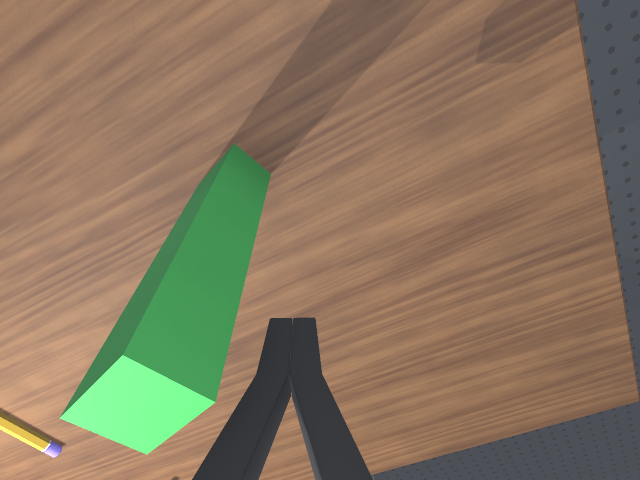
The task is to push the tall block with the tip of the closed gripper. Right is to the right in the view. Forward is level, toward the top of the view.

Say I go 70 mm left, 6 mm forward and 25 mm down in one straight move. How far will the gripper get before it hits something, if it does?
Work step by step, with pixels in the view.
Path of the gripper's tip: [293, 330] to [119, 275]
Height above the table: 82 mm to 57 mm
After 13 mm, a finger hits the tall block at [152, 448].
Answer: About 13 mm
